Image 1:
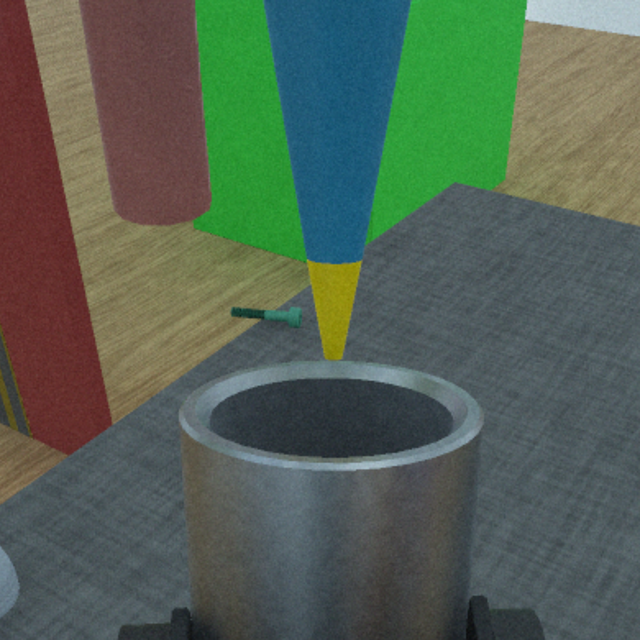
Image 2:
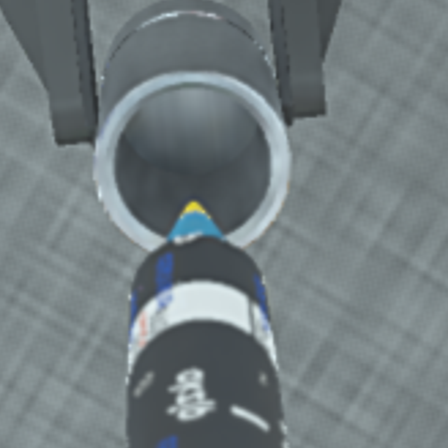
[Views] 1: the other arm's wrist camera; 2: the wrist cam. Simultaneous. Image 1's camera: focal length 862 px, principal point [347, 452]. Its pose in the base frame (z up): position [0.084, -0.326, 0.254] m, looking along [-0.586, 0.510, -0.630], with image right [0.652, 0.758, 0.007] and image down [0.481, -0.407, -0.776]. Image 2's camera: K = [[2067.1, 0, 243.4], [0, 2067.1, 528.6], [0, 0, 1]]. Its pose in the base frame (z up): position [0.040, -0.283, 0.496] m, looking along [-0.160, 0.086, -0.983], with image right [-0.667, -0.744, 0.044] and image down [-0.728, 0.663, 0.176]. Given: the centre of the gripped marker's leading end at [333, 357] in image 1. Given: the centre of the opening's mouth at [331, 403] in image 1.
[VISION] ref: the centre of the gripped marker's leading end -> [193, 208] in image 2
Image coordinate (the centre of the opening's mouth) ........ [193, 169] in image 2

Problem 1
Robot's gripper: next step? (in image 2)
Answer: Shift the gripped marker 5 mm toward the viewer. Then guide it straight in.
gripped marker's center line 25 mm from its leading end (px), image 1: [336, 62]
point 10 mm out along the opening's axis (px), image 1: [333, 292]
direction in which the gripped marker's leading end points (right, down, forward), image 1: [-0.02, 0.92, 0.39]
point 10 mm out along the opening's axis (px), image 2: [194, 190]
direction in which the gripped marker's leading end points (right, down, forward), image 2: [-0.04, -0.44, 0.90]
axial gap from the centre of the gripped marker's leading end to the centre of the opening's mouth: 3 mm
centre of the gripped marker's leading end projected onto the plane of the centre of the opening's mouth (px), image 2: [193, 201]
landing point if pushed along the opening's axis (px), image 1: [333, 387]
